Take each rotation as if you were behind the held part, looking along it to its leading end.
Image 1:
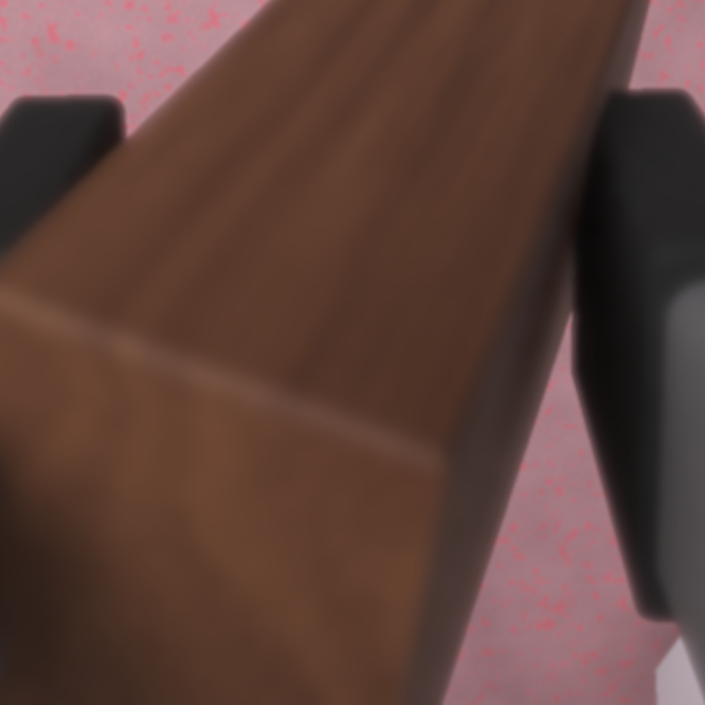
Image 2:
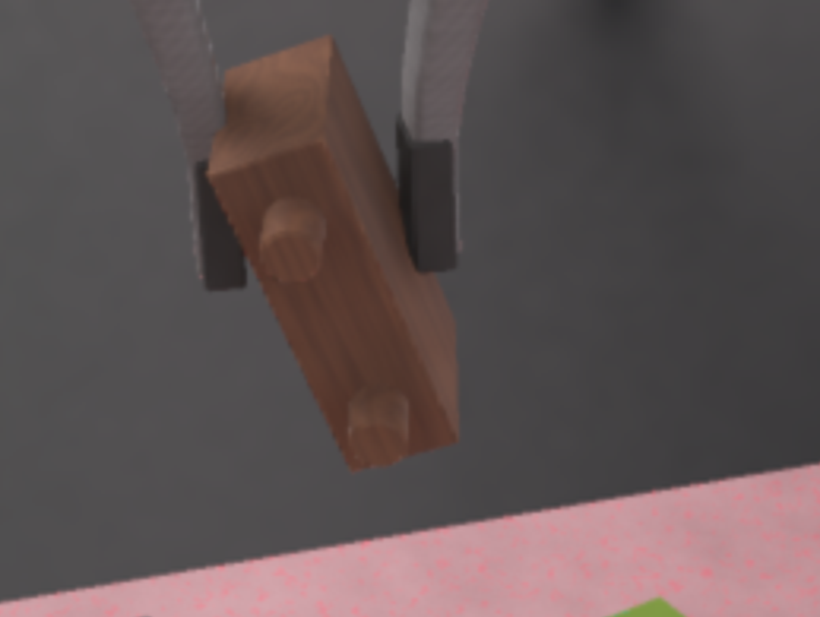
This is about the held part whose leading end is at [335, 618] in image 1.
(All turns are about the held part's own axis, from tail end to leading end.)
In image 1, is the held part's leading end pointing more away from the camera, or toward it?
Away
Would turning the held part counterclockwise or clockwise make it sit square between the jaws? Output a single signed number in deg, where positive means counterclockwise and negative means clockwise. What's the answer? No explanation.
19.4
